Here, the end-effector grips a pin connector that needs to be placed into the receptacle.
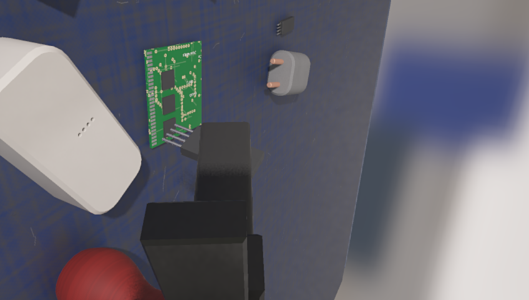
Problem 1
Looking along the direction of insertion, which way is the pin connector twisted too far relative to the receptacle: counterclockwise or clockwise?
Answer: clockwise
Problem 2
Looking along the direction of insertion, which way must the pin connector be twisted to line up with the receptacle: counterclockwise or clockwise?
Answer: counterclockwise
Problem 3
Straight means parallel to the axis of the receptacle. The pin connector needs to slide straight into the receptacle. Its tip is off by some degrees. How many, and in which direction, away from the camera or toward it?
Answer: 12 degrees, toward the camera.
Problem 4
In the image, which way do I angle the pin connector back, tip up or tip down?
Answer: Tip down
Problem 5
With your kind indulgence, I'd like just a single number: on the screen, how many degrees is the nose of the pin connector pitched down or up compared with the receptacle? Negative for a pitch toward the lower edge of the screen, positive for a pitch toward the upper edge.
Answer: +5°
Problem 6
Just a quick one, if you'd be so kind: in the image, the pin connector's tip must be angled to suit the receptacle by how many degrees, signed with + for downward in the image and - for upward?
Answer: +5°
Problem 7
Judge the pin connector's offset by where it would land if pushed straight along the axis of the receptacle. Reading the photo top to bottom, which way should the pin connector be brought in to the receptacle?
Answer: Toward the bottom
